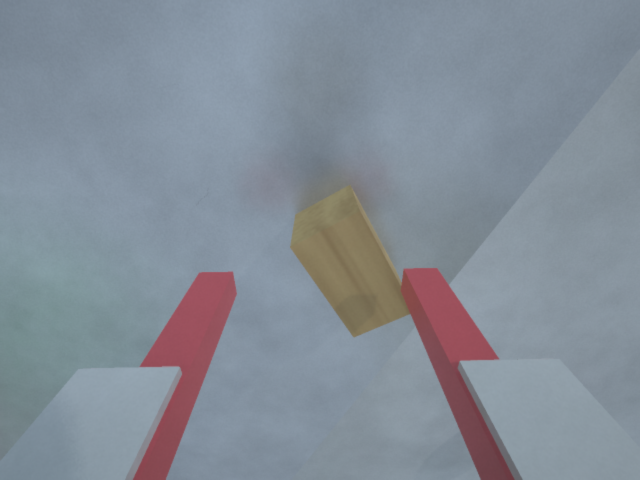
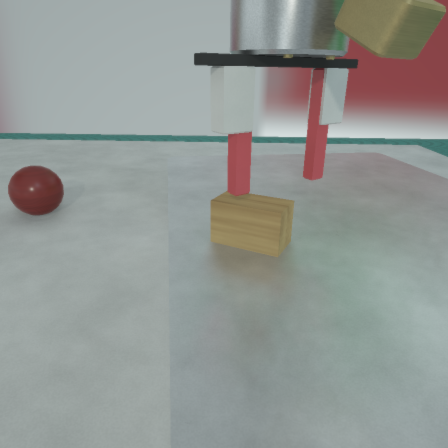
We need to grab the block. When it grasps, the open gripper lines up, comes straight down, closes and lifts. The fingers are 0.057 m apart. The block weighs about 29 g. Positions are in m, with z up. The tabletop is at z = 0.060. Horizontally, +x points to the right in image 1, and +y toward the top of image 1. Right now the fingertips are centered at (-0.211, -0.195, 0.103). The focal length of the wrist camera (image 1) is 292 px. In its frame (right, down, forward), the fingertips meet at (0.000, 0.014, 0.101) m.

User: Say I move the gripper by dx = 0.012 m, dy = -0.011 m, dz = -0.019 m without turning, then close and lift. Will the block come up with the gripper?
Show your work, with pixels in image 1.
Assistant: Open fingertips: (279, 275) and (414, 272)
Their height above the table: 0.023 m
Way in: clear.
The fingers overlap it by 0.009 m from their tips.
Width at the pads: 0.035 m
Once gripped, the pads press on it about 15° from head-on.
Weight: about 29 g
Center of mass: (351, 260), 0.002 m horizontally from the middle of where it's gripped
The pads can hold that.
Answer: Yes.
